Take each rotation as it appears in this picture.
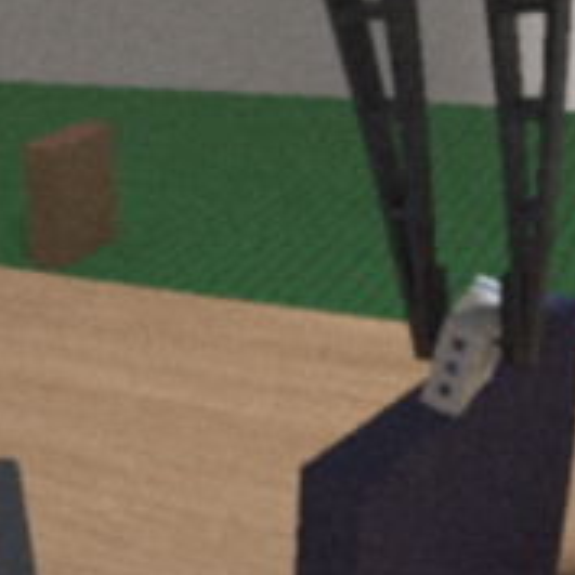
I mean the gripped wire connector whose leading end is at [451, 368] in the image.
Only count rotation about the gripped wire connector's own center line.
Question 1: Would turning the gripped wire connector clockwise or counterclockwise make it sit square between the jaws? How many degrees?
Counterclockwise, 19 deg
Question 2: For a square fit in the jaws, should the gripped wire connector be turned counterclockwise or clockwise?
Counterclockwise
